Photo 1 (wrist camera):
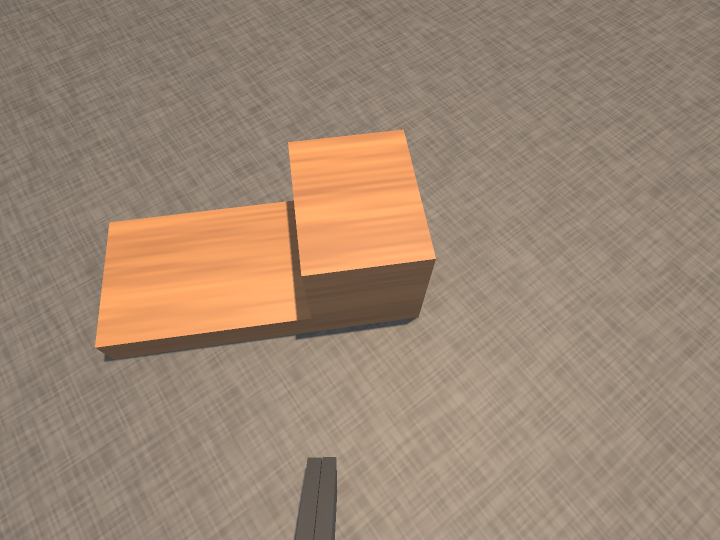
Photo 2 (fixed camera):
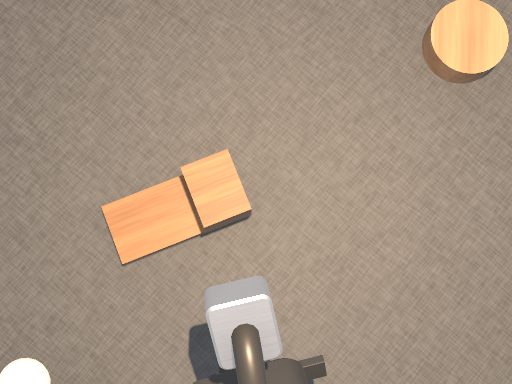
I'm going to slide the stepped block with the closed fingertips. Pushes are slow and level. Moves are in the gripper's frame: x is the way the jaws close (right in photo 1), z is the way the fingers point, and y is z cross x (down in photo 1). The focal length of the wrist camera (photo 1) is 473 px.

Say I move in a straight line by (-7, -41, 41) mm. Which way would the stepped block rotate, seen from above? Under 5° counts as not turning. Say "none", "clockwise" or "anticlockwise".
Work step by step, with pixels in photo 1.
The push goes from (322, 472) to (306, 283).
In photo 1, it goes mostly up.
The center of mass is at (303, 249). Projected to the push's height, it's at (305, 258).
The push's line passes through the center of mass.
Pushing up, through the center of mass, slides it with almost no turn.
Answer: none
